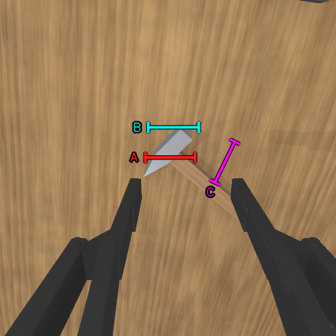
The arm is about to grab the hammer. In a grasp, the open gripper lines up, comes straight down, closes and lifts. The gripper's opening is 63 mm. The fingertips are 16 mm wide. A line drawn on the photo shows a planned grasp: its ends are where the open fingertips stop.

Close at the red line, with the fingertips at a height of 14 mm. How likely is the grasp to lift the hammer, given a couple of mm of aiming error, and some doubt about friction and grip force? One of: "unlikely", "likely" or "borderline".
likely
